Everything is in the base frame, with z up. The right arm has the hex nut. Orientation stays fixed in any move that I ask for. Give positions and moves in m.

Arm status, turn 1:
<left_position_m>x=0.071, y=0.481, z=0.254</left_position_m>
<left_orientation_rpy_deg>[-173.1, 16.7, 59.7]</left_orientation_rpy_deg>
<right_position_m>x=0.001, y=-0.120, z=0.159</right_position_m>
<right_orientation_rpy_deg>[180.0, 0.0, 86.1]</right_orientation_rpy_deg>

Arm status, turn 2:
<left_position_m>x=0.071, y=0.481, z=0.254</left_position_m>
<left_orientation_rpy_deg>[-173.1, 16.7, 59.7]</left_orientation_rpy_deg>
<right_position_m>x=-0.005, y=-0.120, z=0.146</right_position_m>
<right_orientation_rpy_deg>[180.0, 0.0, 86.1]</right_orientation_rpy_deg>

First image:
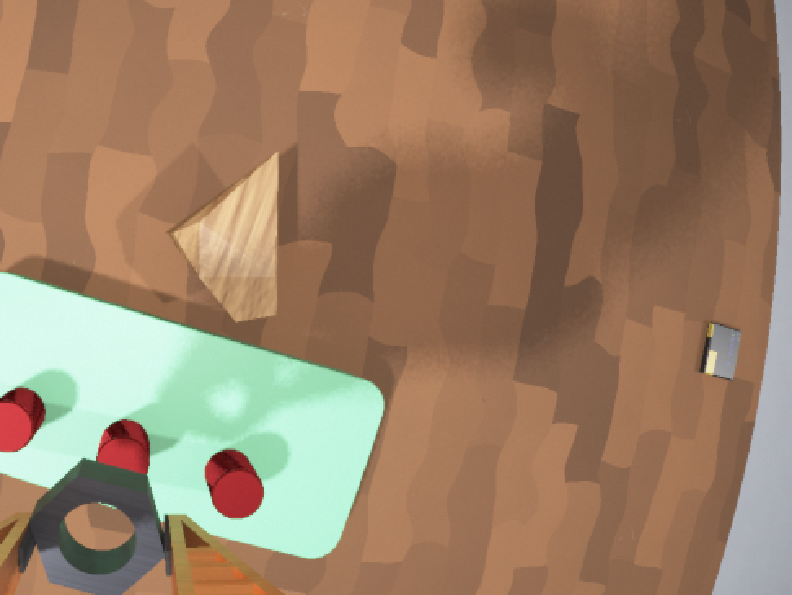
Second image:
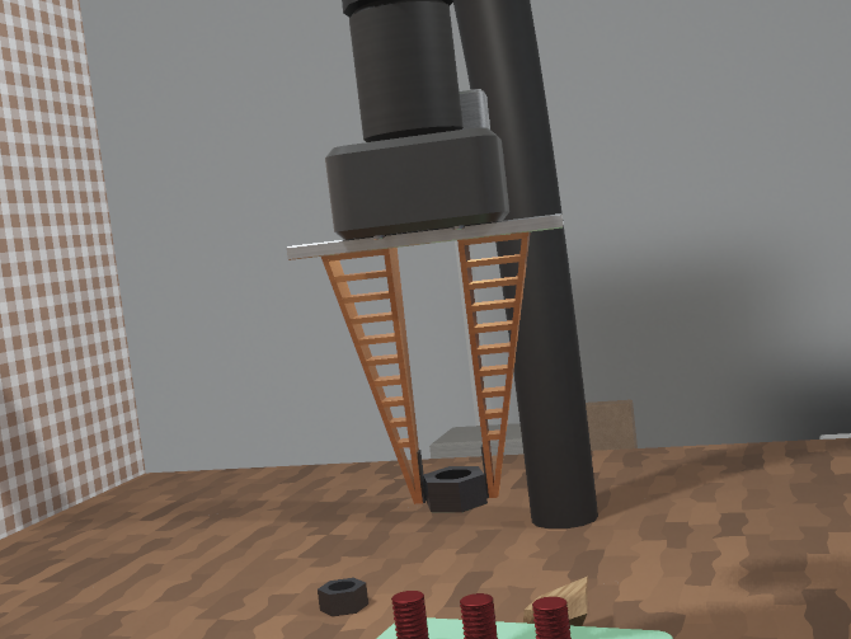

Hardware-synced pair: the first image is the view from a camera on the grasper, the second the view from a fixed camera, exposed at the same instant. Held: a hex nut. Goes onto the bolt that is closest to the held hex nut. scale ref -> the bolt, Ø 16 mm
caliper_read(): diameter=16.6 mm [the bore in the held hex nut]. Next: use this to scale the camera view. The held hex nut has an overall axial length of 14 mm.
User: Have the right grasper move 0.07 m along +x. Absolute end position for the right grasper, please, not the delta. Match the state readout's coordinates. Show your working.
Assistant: Now at x=-0.005, y=-0.120, z=0.146
Move by x=0.070, y=0.000, z=0.000
x: -0.005 + 0.070 = 0.065
y: -0.120 + 0.000 = -0.120
z: 0.146 + 0.000 = 0.146
=> x=0.065, y=-0.120, z=0.146
